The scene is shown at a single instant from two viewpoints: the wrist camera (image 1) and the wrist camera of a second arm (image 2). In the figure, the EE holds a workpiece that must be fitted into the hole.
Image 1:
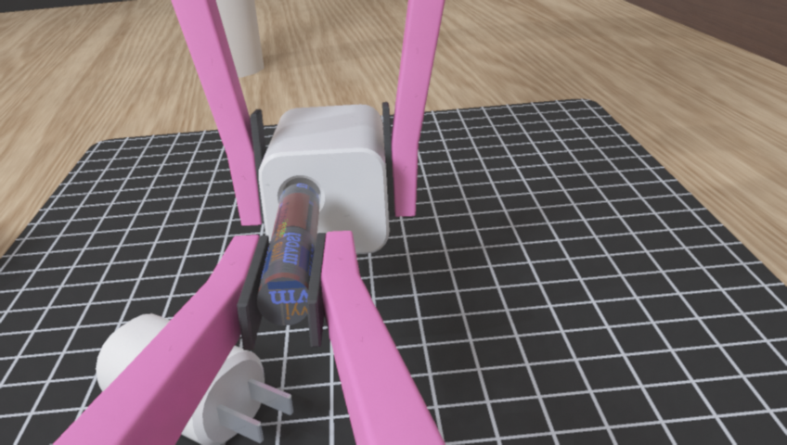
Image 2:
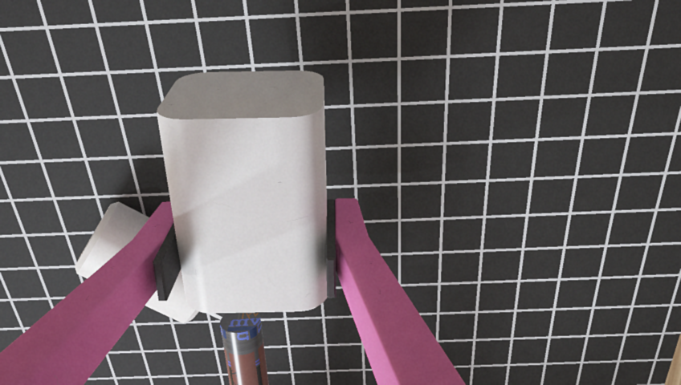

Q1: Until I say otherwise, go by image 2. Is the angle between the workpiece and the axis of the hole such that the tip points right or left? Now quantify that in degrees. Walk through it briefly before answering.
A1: Tip at (240, 320)
20 mm back along its center line: (247, 372)
If it were straight, that would be at (245, 372)
The difference has a component of 1.8 px right
At about 3.34 px/mm, that's 1.8 / 3.34 = 0.5 mm
Its rear end leans asin(0.5 / 20) = 1° that way, so its tip points left
=> left, 1°
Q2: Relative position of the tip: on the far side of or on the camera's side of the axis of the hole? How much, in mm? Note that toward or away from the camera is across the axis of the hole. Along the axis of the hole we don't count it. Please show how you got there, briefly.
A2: Image 2: tip at (240, 320), hole at (235, 282)
Image 1: tip at (299, 202), hole at (301, 197)
Let g be the gap along the axis, d the offset away from image 2's camera, and s the offset to the right in image 2
s ≈ 0.3 mm
In image 2 it looks 10.9 mm out along the axis: 0.82 g - 0.57 d = 10.9
In image 1 it looks 1.5 mm out along the axis: 0.36 g + 0.92 d - 0.11 s = 1.5
Solving: g = 11.4 mm, d = -2.8 mm
=> camera's side, 2.8 mm
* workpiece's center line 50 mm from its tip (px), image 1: (288, 276)
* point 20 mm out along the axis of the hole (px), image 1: (295, 222)
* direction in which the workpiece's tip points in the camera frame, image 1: [-0.06, -0.37, 0.93]
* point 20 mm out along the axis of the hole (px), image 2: (241, 337)
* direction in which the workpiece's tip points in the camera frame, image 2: [-0.04, -0.89, -0.45]
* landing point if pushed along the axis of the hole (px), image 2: (236, 288)
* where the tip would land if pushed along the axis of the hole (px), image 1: (303, 189)
